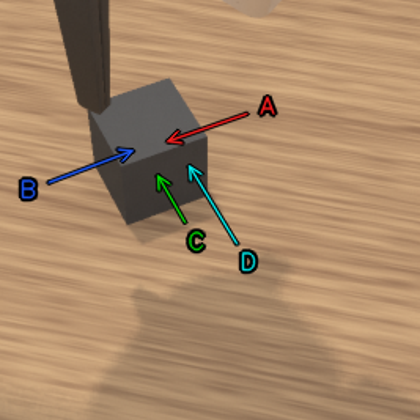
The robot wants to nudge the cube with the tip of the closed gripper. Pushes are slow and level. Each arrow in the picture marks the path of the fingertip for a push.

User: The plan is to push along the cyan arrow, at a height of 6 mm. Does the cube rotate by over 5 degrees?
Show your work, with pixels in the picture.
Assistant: The push goes from (236, 243) to (189, 166).
In the picture, it goes mostly up.
The center of mass is at (148, 151). Projected to the push's height, it's at (149, 170).
The push's line passes right of the center of mass.
Pushing up, right of the center of mass, turns it counterclockwise.
Answer: Yes.
